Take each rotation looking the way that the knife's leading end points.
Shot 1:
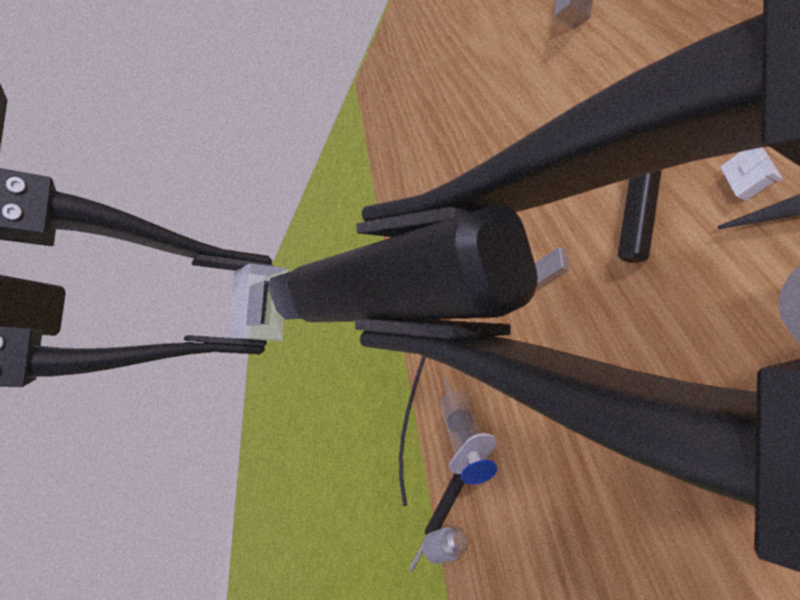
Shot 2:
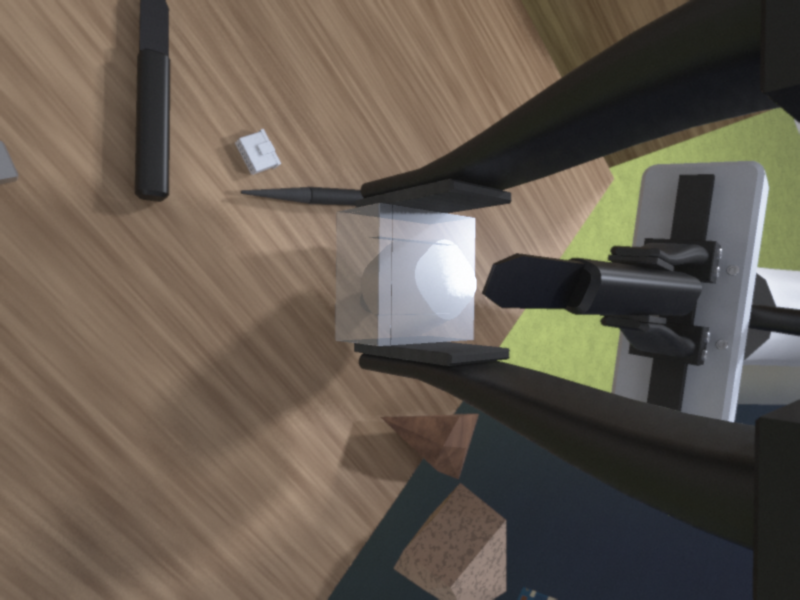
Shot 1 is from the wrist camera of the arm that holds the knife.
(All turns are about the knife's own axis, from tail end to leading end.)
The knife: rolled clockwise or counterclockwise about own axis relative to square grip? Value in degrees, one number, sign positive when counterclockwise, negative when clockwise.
19.6
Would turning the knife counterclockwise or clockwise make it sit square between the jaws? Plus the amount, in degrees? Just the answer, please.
Clockwise, 19.6°
